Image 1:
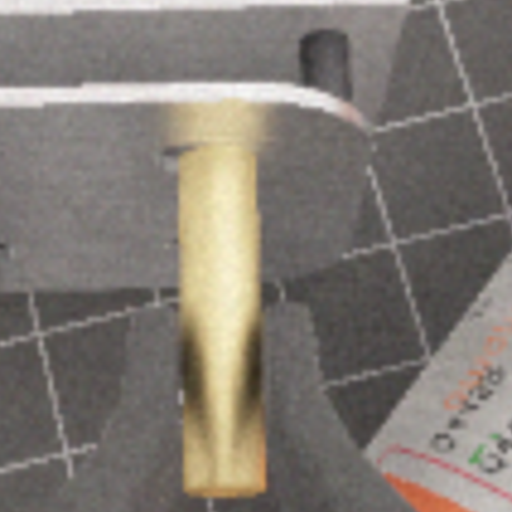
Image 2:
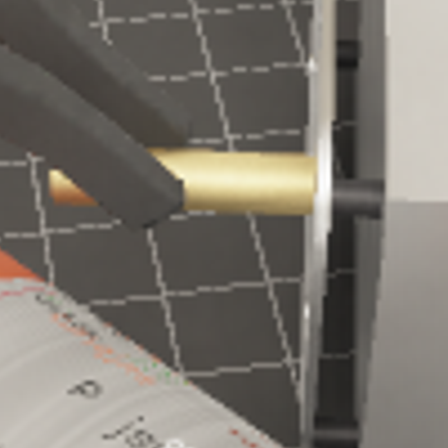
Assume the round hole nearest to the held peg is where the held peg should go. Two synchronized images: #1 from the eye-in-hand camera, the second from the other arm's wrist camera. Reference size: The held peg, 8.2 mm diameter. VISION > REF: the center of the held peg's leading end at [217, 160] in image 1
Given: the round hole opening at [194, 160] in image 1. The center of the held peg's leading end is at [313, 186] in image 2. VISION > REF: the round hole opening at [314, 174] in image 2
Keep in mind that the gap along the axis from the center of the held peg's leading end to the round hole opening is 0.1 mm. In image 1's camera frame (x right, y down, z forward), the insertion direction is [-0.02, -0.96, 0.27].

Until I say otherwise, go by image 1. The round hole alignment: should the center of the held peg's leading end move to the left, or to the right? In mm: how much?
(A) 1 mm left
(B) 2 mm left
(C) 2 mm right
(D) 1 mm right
B

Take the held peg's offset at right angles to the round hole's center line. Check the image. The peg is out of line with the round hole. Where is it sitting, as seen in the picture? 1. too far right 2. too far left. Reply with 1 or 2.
1
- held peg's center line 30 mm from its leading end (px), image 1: [223, 441]
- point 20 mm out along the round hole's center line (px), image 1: [198, 343]
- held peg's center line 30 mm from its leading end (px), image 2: [91, 175]
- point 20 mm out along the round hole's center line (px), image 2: [168, 167]
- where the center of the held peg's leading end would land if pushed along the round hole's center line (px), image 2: [314, 186]
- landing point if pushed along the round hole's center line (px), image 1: [217, 158]
